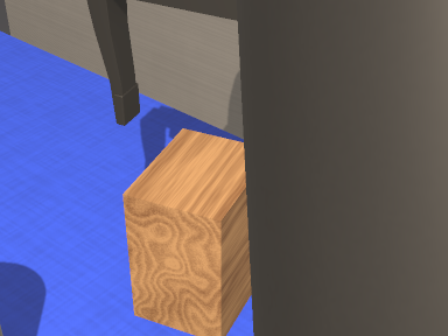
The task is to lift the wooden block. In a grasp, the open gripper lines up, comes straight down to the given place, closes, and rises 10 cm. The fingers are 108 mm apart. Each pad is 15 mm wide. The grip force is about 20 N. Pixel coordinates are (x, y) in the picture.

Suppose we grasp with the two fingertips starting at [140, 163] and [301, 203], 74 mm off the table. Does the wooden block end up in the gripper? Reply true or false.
true
